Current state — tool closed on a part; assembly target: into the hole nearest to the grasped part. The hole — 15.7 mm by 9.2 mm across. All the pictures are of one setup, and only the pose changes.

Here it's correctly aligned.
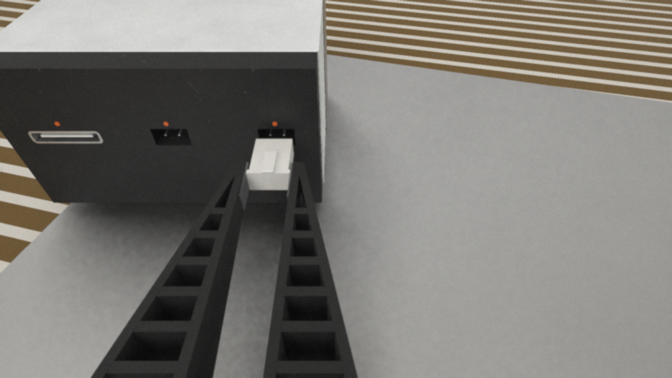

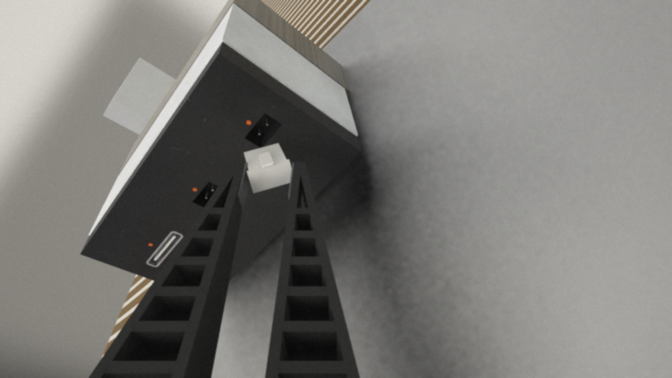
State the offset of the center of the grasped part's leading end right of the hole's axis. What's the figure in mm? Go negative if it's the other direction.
+0.7

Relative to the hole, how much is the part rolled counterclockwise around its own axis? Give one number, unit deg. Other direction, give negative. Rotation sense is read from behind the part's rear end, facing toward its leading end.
-42
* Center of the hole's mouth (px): [263, 131]
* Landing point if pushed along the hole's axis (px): [264, 143]
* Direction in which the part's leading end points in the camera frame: [-0.30, -0.43, 0.85]

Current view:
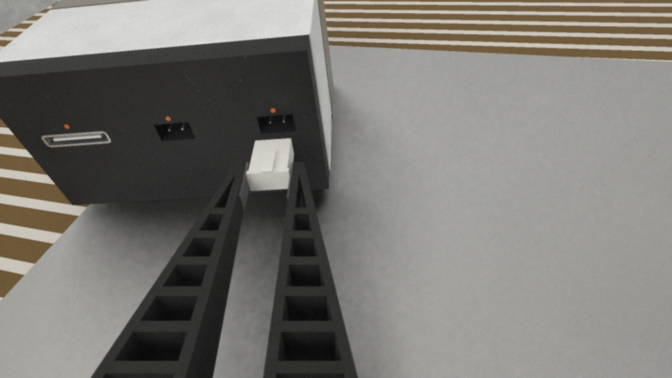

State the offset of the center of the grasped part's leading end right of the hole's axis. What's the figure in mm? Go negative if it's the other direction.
+1.0

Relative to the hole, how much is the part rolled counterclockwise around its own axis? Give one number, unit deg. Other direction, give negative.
-1
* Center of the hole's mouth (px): [276, 124]
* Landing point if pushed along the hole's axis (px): [277, 131]
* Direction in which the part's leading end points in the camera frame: [-0.01, -0.68, 0.73]
